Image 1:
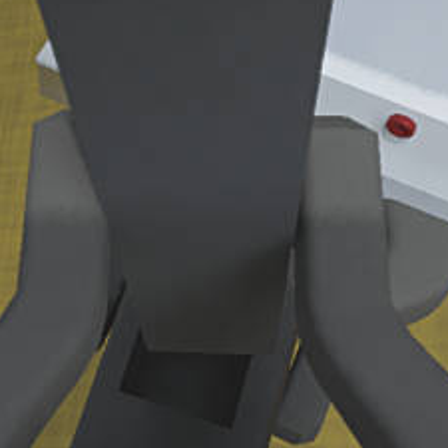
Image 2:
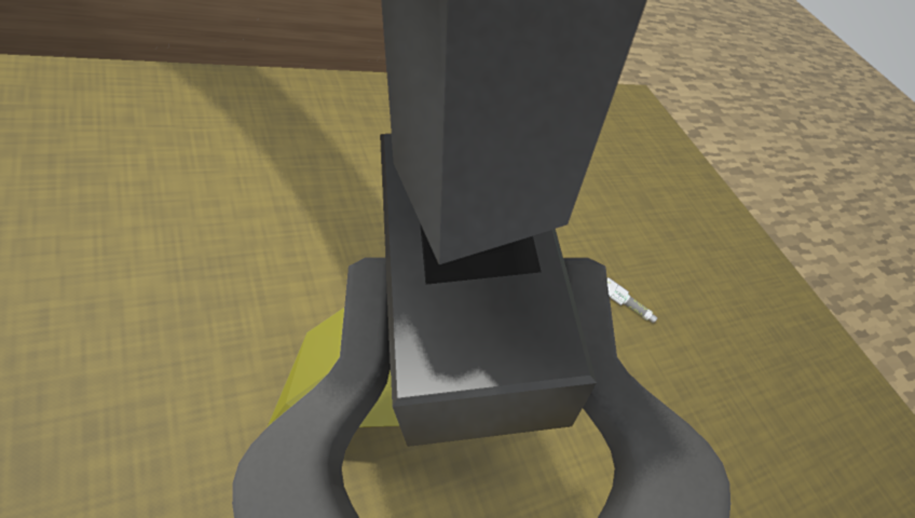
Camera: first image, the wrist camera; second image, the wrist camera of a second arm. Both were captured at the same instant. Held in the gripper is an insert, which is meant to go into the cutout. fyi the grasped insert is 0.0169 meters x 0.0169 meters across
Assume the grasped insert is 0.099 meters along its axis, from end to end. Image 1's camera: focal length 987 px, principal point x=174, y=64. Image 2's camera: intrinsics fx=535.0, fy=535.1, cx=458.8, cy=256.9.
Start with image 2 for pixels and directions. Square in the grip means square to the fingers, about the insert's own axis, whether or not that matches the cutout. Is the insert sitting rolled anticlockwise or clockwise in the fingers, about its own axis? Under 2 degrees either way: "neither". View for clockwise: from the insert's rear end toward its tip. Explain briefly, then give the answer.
Across its tip, its midline runs from x=422, y=213 to x=529, y=183
Square in the fingers, that would run from x=422, y=214 to x=528, y=182
So it's rolled about 1° clockwise
Final answer: neither

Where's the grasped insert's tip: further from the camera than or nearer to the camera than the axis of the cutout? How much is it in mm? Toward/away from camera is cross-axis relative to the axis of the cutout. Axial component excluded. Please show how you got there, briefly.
Tip at x=477, y=198, cutout at x=476, y=231
Gap along the axis ≈ 14.9 mm
Pushed straight in, it lands at x=476, y=261
Its miss has a component of 29.5 px nearer to the camera
Scale that way ≈ 5.31 px/mm
Offset = 29.5 / 5.31 = 5.6 mm
Final answer: 5.6 mm nearer

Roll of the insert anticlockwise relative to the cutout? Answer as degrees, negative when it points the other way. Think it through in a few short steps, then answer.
Across its tip, its midline runs from x=422, y=213 to x=529, y=183
Matched to the cutout, that would run from x=418, y=201 to x=534, y=194
So it's rolled about 15° anticlockwise
Final answer: 15

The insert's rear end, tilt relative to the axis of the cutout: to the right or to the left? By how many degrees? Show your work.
Tip at x=477, y=198
20 mm back along its center line: x=492, y=65
If it were straight, that would be at x=479, y=66
The difference has a component of 13.1 px to the right
At about 10.23 px/mm, that's 13.1 / 10.23 = 1.3 mm
Its rear end leans asin(1.3 / 20) = 4° that way, so its tip points to the left
Final answer: 4 degrees right

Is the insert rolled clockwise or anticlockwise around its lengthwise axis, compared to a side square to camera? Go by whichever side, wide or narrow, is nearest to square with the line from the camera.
anticlockwise
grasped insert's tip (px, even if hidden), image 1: x=212, y=292
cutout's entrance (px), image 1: x=192, y=352
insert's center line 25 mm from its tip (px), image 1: x=209, y=232
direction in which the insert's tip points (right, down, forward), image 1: [0.05, 0.48, 0.87]
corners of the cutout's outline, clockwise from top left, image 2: x=417, y=194, x=520, y=184, x=541, y=272, x=425, y=284
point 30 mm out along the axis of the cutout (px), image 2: x=478, y=72
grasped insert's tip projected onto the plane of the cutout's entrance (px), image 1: x=207, y=318
